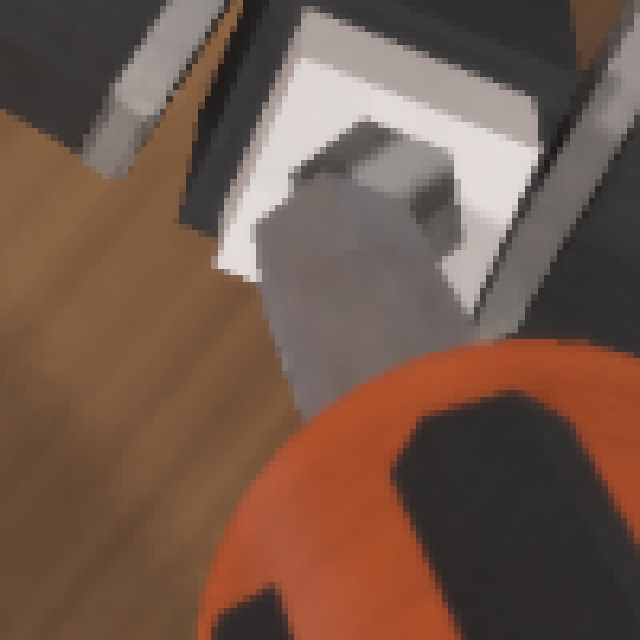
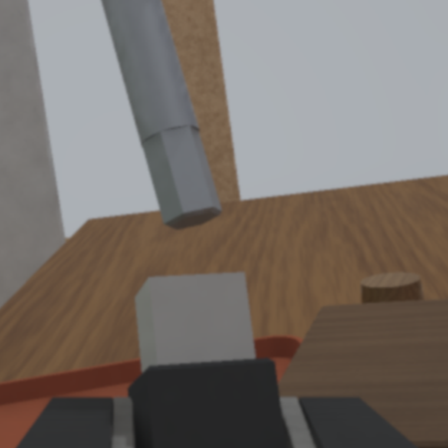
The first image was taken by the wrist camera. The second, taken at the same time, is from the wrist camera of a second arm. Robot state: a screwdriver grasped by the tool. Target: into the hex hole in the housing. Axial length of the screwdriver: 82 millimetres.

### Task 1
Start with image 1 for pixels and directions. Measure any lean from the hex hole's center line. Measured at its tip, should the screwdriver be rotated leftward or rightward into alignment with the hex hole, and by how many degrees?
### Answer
Rightward, 9.1°
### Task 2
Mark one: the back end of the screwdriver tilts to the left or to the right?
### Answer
right
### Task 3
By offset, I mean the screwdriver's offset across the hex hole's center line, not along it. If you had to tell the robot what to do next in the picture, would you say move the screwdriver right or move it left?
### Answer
I'd say move it right.
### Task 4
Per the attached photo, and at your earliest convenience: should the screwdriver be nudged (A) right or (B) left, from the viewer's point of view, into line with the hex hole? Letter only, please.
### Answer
A
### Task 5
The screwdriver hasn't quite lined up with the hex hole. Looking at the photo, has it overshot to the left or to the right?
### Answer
It has overshot to the left.
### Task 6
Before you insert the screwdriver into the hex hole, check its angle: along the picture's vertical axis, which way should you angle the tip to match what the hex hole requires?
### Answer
Down
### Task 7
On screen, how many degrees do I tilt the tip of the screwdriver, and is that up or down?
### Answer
3.1°, down
